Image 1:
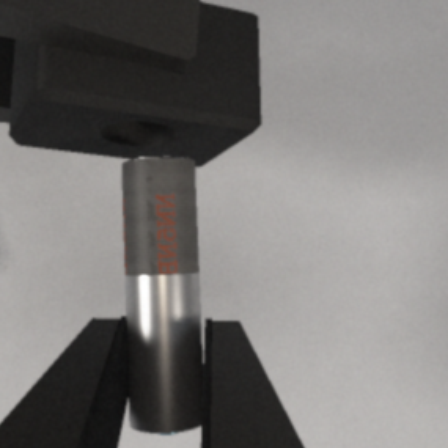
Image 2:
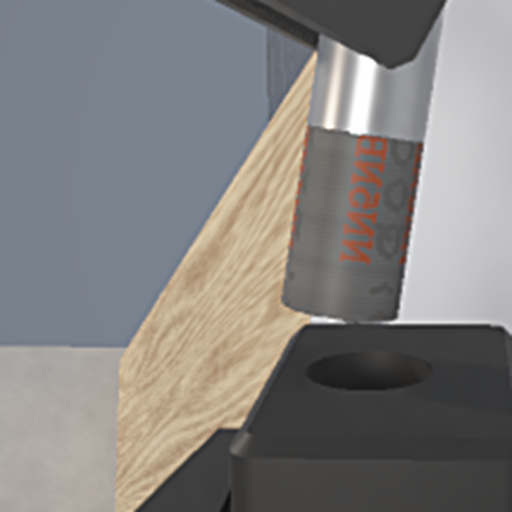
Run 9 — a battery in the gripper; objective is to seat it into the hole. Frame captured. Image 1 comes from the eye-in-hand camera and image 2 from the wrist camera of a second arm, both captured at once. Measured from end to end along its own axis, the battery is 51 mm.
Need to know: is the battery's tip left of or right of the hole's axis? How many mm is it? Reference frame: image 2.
Left, 4 mm
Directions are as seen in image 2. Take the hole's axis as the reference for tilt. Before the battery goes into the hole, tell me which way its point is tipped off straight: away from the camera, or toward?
Toward
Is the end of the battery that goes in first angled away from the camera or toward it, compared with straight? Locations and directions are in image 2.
toward
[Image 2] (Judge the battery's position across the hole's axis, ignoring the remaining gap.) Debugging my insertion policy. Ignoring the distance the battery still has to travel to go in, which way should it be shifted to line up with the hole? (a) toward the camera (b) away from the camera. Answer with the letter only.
a
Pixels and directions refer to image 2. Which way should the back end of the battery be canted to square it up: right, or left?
It should be canted left.
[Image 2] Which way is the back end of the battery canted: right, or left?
It's canted right.
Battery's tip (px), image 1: [158, 161]
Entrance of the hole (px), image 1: [139, 134]
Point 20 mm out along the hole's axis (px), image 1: [137, 232]
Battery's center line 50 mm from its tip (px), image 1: [167, 425]
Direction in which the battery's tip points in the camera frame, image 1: [-0.04, -0.99, 0.10]
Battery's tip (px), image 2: [339, 311]
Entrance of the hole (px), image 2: [369, 369]
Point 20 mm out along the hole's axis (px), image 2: [368, 204]
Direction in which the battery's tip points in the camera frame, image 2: [-0.15, 0.99, 0.05]
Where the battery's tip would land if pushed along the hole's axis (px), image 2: [339, 362]
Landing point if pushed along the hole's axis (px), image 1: [158, 130]
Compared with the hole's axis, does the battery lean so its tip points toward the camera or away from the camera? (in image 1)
Toward
